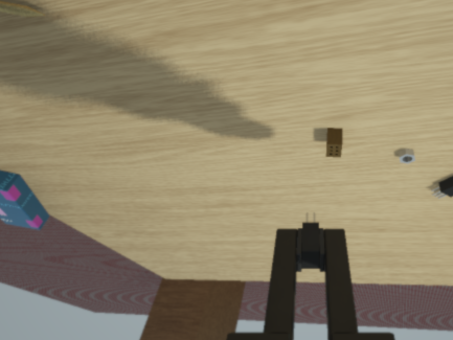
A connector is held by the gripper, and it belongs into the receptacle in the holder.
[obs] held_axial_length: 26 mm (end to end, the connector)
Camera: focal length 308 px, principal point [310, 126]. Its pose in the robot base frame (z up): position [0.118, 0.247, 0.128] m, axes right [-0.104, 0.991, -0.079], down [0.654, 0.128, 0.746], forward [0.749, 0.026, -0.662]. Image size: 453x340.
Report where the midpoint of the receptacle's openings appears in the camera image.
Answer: [333, 151]
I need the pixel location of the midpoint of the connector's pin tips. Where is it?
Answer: [310, 218]
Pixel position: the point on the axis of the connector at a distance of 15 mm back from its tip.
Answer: [310, 240]
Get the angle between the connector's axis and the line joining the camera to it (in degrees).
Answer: 43.1
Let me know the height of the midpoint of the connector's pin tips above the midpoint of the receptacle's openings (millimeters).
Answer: 44
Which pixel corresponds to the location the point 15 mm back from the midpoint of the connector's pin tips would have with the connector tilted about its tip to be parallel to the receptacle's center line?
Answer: [308, 247]
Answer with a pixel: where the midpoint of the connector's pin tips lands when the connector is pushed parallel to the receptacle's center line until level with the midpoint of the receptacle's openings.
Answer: [316, 150]
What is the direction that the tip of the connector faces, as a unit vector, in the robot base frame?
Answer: [0.38, -0.03, -0.93]
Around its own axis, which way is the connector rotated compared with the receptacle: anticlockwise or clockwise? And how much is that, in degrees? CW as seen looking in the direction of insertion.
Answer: Can't tell exactly from this view: probably between 14.0° clockwise and 17.0° anticlockwise. A closer look or another angle would help.
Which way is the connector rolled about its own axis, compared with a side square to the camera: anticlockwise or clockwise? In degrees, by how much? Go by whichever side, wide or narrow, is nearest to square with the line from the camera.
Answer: Unclear from this view: somewhere between 21.0° clockwise and 10.0° anticlockwise. A closer look or another angle would help.
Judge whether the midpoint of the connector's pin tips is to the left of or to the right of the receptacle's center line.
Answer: Left
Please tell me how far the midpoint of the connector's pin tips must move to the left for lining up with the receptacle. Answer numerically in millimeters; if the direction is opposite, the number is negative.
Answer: -11
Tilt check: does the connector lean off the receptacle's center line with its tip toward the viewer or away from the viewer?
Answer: Away
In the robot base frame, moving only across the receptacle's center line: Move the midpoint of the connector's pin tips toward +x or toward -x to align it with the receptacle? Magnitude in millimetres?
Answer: 2 mm -x
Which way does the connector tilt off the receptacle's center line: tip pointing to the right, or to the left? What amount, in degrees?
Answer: 4.2° left
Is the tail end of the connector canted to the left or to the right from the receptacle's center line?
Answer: Right
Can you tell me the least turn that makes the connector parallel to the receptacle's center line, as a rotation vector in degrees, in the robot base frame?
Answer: [2, 22, 0]
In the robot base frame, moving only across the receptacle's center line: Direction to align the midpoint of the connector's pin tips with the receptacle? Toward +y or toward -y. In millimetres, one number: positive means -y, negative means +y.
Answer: -11
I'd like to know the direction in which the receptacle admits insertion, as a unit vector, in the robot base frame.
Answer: [0.00, 0.00, -1.00]
